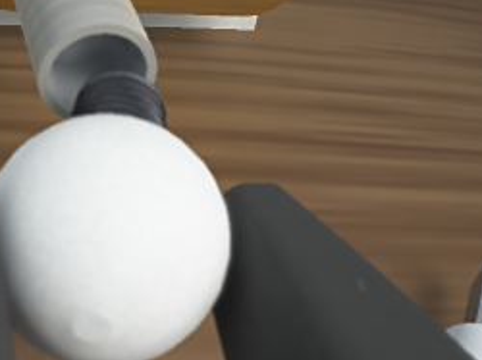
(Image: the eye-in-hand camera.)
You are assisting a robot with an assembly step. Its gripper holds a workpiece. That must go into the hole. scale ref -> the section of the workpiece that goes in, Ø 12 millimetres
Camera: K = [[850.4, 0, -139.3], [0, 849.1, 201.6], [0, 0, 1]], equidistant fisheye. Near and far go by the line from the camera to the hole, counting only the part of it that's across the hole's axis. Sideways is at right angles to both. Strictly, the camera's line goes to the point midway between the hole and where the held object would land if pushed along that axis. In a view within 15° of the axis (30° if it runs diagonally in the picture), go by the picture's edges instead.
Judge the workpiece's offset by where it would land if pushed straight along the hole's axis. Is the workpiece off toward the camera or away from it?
away
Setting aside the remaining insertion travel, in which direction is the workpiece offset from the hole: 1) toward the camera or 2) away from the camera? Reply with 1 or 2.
2
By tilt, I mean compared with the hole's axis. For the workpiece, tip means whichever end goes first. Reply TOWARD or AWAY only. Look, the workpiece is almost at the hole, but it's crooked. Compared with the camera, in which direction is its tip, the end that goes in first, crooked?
AWAY
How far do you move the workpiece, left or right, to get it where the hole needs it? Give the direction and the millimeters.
1.1 mm left
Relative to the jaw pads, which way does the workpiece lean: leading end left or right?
right
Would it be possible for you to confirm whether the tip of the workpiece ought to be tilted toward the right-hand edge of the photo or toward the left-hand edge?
It ought to be tilted toward the left-hand edge.
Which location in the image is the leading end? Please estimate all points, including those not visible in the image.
x=119, y=110
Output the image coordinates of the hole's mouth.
x=98, y=75
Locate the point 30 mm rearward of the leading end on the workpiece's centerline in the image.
x=101, y=261
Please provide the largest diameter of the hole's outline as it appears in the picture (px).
101 px
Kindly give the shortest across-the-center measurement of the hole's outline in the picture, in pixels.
80 px
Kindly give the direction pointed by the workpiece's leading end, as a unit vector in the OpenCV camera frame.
[0.30, -0.57, 0.76]
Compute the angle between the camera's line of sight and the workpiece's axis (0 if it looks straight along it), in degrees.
29.2°
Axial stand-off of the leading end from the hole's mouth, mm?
6.1 mm
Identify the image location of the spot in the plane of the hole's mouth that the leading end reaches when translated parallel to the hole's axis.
x=109, y=81
